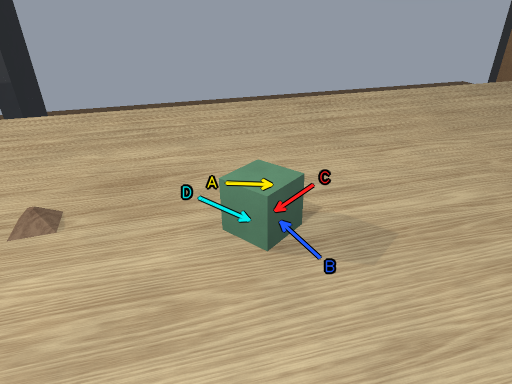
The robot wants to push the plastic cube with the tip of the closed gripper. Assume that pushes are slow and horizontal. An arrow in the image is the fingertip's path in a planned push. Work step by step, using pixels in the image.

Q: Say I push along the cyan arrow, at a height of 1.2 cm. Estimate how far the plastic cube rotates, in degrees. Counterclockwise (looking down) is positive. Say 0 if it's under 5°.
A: Center of mass: (262, 202)
Path: (199, 198) to (248, 219)
Looking along the push, its line passes 1.3 cm right of the center of mass.
Pushing on the right turns it counterclockwise.
Answer: 26
